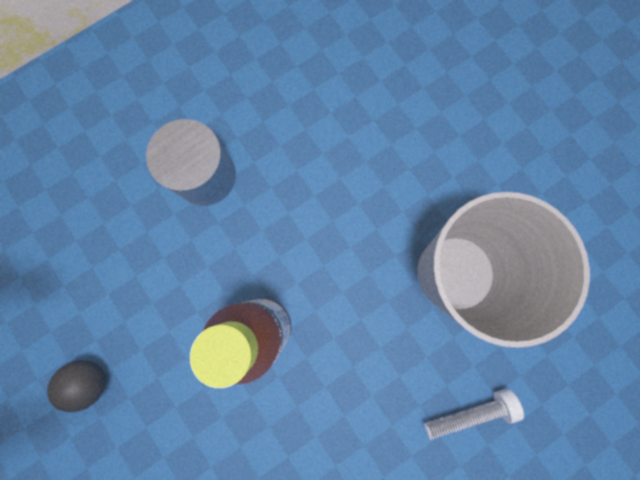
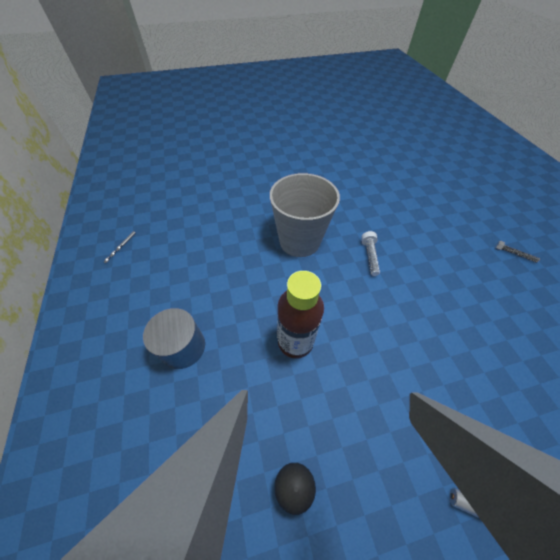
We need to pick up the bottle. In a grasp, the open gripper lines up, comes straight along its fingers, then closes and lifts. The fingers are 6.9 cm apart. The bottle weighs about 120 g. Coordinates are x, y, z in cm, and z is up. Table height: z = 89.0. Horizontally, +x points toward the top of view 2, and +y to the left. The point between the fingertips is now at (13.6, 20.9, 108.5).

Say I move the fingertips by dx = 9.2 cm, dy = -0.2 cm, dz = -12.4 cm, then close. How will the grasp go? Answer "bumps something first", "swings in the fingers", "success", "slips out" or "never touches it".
success

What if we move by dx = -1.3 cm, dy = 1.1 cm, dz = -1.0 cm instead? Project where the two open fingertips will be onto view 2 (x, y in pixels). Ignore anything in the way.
(222, 440) and (382, 442)
